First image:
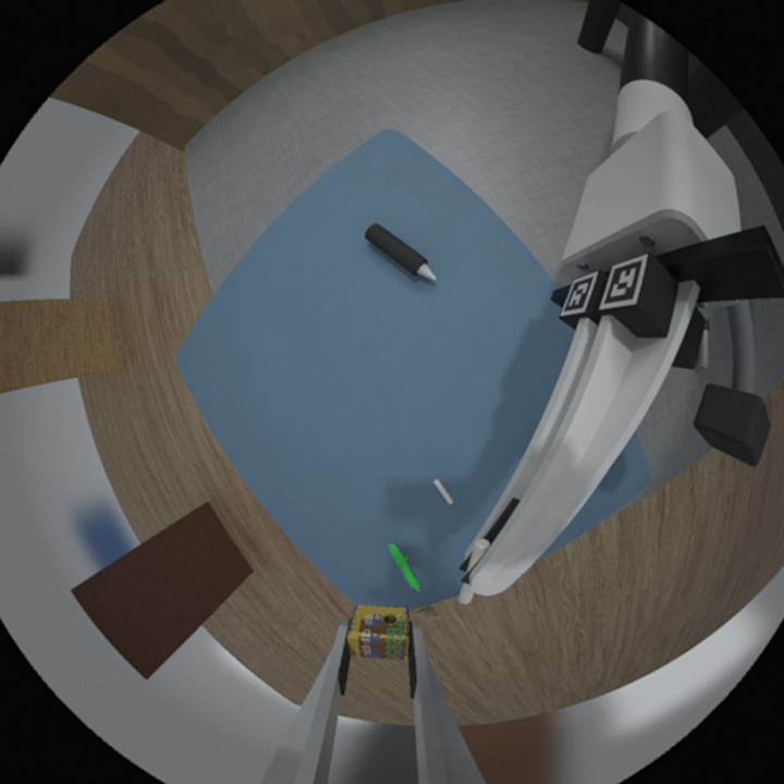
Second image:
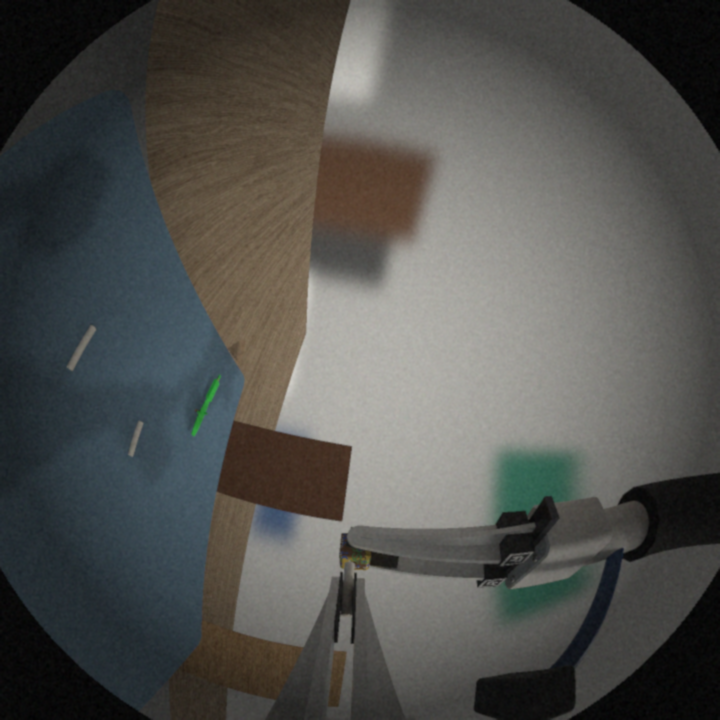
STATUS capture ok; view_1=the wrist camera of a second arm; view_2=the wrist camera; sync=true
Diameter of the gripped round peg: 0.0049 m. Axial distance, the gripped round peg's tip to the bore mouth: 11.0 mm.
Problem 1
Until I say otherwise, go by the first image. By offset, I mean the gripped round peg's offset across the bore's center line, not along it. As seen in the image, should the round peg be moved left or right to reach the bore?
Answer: Left
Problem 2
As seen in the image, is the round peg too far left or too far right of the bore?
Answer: Too far right
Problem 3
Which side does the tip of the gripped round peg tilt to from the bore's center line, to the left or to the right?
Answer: Left
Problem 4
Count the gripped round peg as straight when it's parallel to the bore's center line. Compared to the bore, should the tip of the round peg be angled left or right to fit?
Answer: Right.
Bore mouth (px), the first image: x=390, y=618
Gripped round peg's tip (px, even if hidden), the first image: x=464, y=599
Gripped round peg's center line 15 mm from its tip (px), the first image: x=473, y=573
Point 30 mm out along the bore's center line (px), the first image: x=391, y=567
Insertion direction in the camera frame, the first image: [-0.02, 0.99, 0.15]
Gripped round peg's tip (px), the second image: x=349, y=563
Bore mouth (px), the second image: x=352, y=562
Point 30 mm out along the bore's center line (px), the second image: x=349, y=607
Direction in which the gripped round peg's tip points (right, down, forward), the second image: [0.03, -0.35, 0.94]
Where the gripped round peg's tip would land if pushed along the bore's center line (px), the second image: x=350, y=544
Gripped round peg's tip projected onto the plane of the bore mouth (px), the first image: x=460, y=616
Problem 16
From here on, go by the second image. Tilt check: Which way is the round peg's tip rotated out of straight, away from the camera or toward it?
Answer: The tip is rotated 3° away from the camera.
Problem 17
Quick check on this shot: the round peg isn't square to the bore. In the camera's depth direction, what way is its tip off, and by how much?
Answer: Away from the camera, 3°
